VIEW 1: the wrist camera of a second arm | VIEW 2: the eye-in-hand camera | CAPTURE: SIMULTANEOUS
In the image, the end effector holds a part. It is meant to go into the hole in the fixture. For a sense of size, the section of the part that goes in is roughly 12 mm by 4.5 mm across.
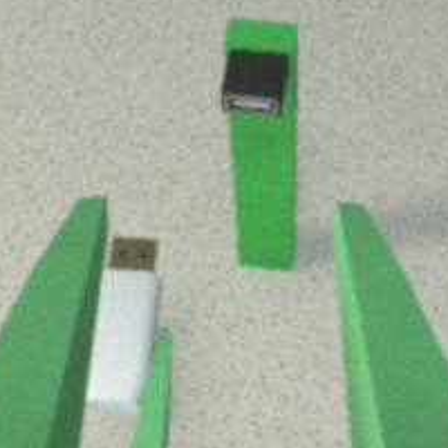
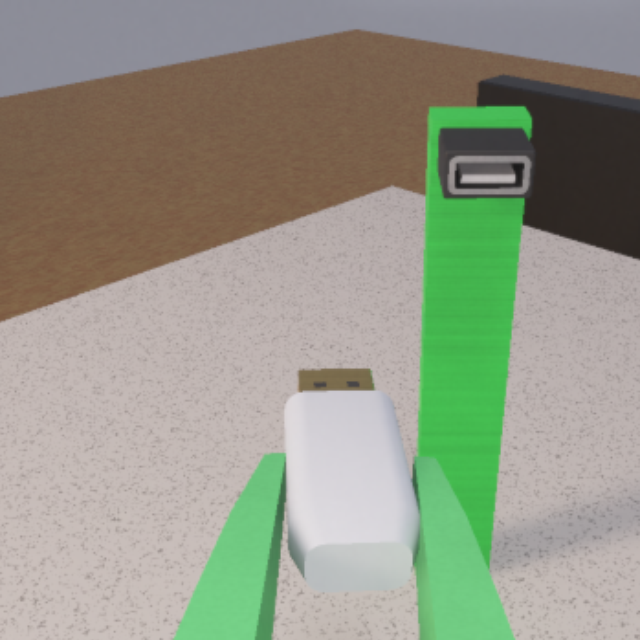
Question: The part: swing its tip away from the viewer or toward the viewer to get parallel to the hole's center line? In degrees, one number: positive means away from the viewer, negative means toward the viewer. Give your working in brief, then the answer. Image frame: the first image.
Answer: Tip at [135, 241]
30 mm back along its center line: [121, 339]
If it were straight, that would be at [111, 341]
The difference has a component of 2.7 px toward the viewer
At about 1.72 px/mm, that's 2.7 / 1.72 = 1.6 mm
Its rear end leans asin(1.6 / 30) = 3° that way, so its tip points away from the viewer
Final answer: -3

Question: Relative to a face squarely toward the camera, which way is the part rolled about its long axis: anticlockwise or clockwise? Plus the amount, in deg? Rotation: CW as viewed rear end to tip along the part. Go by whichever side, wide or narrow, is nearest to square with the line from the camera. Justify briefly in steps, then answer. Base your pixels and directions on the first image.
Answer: Across its tip, its midline runs from [113, 240] to [157, 242]
Square to the camera, that would run from [113, 238] to [157, 244]
So it's rolled about 9° anticlockwise
Final answer: Anticlockwise, 9°

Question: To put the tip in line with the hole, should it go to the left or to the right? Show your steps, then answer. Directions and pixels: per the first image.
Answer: Tip at [135, 241], hole at [250, 105]
Gap along the axis ≈ 30.9 mm
Pushed straight in, it lands at [157, 150]
Its miss has a component of 81.5 px to the left
Scale that way ≈ 3.65 px/mm
Offset = 81.5 / 3.65 = 22.3 mm
Final answer: Right

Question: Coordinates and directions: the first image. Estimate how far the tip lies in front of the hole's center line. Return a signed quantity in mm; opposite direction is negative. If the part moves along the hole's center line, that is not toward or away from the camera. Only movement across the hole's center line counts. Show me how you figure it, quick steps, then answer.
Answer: The first image: tip at [135, 241], hole at [250, 105]
The second image: tip at [334, 380], hole at [489, 175]
Let g be the gap along the axis, d the offset away from the first image's camera, and s the offset to the right in the first image
s ≈ -22.3 mm
In the first image it looks 41.5 mm out along the axis: 0.78 g + 0.62 d + 0.03 s = 41.5
In the second image it looks -34.8 mm across the axis (right is positive): -0.56 d + 0.83 s = -34.8
Solving: g = 30.9 mm, d = 29.1 mm
Final answer: -29.1

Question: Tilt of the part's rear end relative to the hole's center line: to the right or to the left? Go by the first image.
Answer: Right

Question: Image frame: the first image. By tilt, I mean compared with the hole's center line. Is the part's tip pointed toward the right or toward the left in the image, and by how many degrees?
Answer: Toward the left, 5°

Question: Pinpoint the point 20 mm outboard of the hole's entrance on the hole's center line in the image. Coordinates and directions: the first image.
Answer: [239, 166]

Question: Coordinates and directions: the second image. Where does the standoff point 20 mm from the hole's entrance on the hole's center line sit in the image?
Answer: [503, 214]

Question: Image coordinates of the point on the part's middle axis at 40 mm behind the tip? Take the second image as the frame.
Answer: [353, 525]

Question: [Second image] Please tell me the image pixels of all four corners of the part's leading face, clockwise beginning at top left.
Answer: [297, 368], [370, 367], [369, 391], [298, 392]

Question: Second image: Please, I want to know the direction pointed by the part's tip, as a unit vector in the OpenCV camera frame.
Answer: [-0.08, -0.52, 0.85]

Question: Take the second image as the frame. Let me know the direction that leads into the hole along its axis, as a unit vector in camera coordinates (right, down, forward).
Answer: [0.01, -0.55, 0.83]

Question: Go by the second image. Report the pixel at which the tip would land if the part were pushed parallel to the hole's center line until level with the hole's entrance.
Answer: [338, 300]

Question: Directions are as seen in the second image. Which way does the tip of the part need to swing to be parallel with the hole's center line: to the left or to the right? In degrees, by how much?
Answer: Right, 5°

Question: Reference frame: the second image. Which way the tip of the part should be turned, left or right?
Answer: It should be turned to the right.
